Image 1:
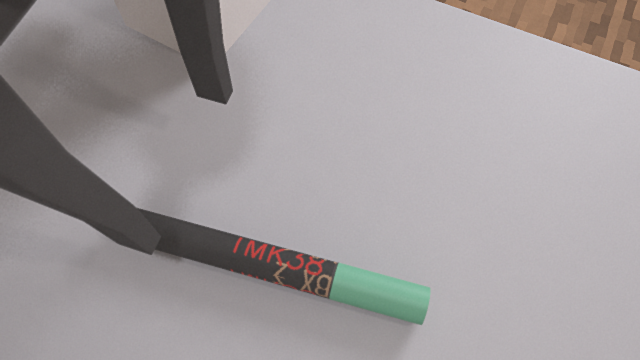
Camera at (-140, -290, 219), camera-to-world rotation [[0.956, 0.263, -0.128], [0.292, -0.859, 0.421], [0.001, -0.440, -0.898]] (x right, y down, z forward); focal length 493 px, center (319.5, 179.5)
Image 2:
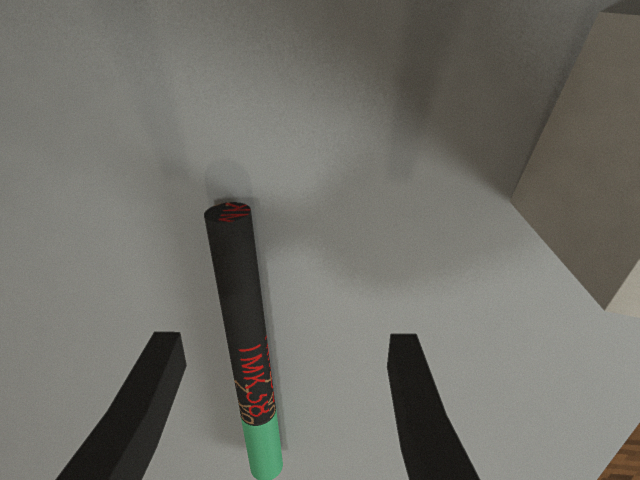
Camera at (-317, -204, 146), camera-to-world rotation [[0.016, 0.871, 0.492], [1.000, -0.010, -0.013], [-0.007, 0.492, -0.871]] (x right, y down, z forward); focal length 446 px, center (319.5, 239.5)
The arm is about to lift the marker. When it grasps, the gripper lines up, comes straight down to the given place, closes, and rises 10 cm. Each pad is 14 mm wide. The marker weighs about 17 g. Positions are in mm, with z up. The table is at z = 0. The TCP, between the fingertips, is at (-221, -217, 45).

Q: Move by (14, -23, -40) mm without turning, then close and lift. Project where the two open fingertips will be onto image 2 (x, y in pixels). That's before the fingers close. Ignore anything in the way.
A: (159, 305) and (315, 306)

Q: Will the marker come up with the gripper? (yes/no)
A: yes

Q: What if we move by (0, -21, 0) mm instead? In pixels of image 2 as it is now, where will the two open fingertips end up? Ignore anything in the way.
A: (115, 349) and (319, 351)

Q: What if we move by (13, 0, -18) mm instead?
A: (204, 340) and (379, 342)

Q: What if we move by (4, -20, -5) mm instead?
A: (127, 348) and (322, 349)
